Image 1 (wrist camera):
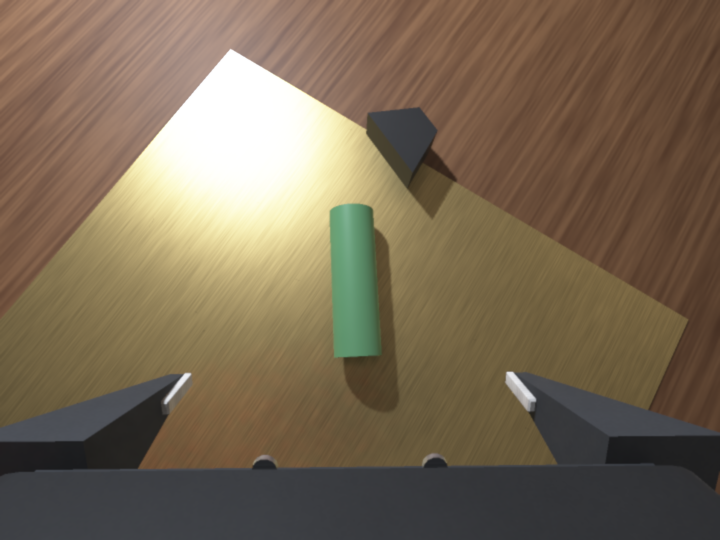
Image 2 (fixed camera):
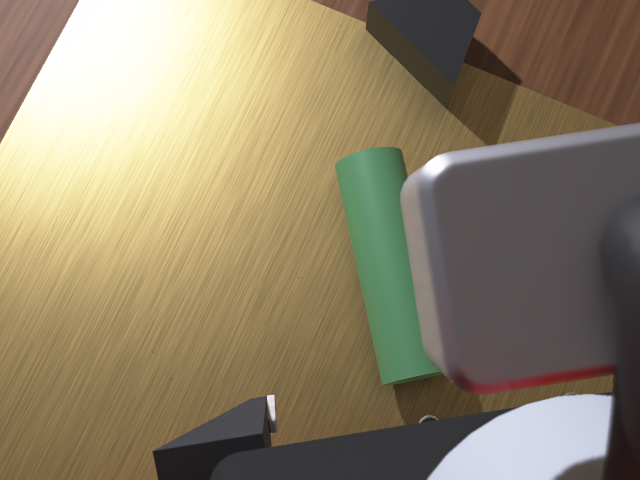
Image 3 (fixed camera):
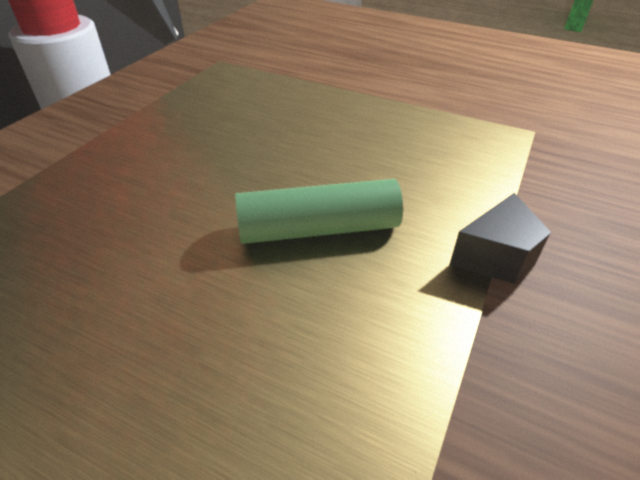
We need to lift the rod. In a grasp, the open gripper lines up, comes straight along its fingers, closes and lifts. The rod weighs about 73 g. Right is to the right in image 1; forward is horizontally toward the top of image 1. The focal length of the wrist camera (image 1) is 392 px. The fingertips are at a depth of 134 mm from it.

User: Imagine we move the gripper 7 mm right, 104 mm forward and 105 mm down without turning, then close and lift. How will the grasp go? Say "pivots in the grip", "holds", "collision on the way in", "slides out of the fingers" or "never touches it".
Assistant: never touches it

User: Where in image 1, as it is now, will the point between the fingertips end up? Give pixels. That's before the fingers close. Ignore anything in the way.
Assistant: (362, 206)

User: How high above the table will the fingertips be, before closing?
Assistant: 40 mm
